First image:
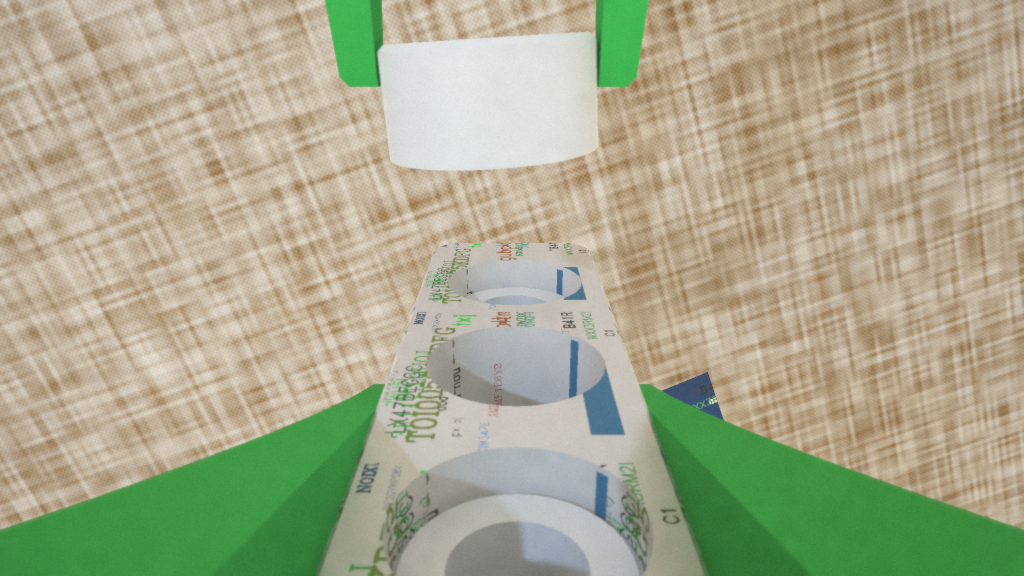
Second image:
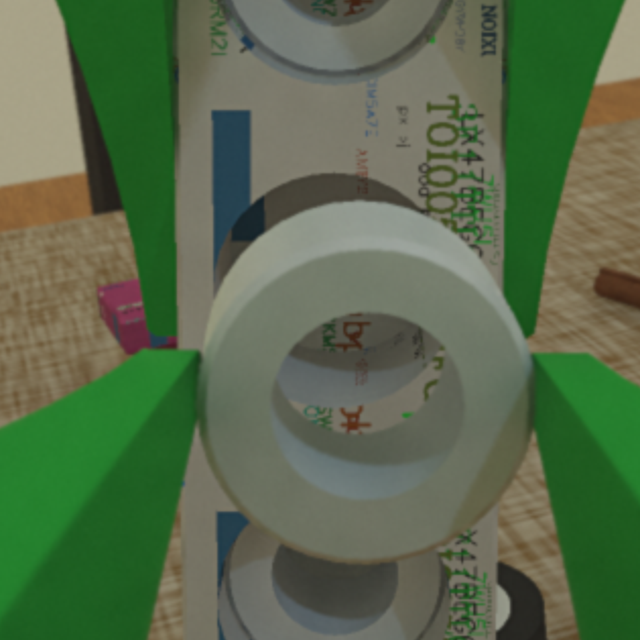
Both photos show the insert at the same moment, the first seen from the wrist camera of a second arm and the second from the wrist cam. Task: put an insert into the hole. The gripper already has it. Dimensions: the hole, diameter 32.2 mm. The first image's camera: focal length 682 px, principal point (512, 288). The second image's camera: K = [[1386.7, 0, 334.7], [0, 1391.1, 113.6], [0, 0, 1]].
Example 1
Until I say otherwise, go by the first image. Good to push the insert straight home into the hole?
Not yet. Tilt the insert's tail end 3 deg right, pivoting on its leading end. Shift the insert 3.5 mm right and 4.7 mm away from the camera. Then slide it straight in.

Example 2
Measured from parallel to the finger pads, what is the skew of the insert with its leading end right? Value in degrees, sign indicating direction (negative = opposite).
3
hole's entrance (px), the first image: (515, 361)
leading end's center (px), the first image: (494, 150)
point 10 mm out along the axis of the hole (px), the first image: (515, 310)
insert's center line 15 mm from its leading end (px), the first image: (487, 48)
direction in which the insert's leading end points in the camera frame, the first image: [0.06, 0.94, 0.34]
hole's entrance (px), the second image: (334, 292)
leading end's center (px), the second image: (358, 350)
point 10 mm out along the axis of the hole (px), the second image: (332, 314)
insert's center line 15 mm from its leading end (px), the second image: (366, 401)
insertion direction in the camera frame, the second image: [0.02, -0.15, 0.99]
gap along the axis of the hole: 38.5 mm
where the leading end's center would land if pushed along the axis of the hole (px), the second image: (360, 257)
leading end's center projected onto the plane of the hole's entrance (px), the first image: (496, 373)
